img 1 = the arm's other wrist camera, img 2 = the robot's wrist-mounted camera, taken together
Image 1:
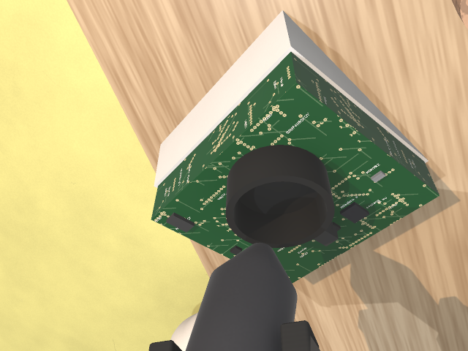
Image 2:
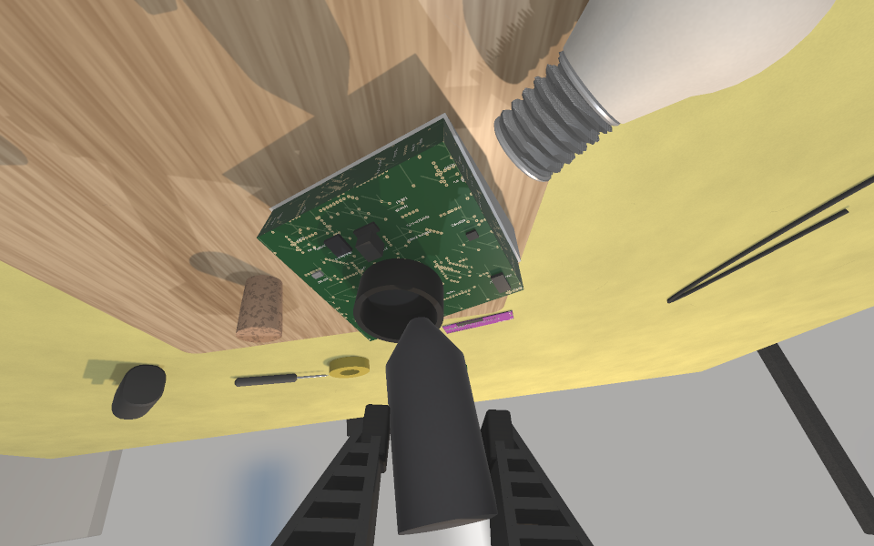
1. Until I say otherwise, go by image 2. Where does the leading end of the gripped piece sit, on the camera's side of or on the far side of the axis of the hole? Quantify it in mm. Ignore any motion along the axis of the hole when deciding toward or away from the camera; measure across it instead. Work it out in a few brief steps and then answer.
Image 2: tip at (419, 322), hole at (398, 316)
Image 1: tip at (261, 250), hole at (279, 214)
Let g be the gap along the axis, d the offset away from image 2's camera, and s the offset to the right in image 2
s ≈ 8.1 mm
In image 2 it looks 1.5 mm out along the axis: 0.77 g + 0.63 d - 0.02 s = 1.5
In image 1 it looks 11.6 mm out along the axis: 0.75 g - 0.65 d + 0.1 s = 11.6
Solving: g = 8.1 mm, d = -7.3 mm
So: camera's side, 7.3 mm

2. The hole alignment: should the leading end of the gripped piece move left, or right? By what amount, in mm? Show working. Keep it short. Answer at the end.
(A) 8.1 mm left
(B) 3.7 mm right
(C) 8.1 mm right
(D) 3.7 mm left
Tip at (419, 322), hole at (398, 316)
Gap along the axis ≈ 8.1 mm
Pushed straight in, it lands at (420, 306)
Its miss has a component of 20.6 px right
Scale that way ≈ 2.53 px/mm
Offset = 20.6 / 2.53 = 8.1 mm
So: A

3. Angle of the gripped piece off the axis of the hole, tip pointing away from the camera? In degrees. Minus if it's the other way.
-7

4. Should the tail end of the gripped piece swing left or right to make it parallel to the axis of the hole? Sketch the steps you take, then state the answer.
Tip at (419, 322)
50 mm back along its center line: (440, 470)
If it were straight, that would be at (410, 465)
The difference has a component of 32.5 px right
At about 3.52 px/mm, that's 32.5 / 3.52 = 9.2 mm
Its tail end leans asin(9.2 / 50) = 11° that way, so its tip points left
So: left

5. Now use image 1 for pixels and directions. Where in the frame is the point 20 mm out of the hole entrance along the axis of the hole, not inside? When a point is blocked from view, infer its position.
(284, 265)

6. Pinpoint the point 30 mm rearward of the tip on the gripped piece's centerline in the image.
(243, 330)

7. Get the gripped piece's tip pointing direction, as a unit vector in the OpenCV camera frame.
[0.23, -0.62, 0.75]

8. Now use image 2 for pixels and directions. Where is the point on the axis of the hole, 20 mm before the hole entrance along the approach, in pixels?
(393, 359)

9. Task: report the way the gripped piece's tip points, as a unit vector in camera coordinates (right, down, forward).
[-0.16, -0.78, 0.61]

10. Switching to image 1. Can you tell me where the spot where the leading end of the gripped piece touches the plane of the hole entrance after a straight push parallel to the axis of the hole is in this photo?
(261, 232)
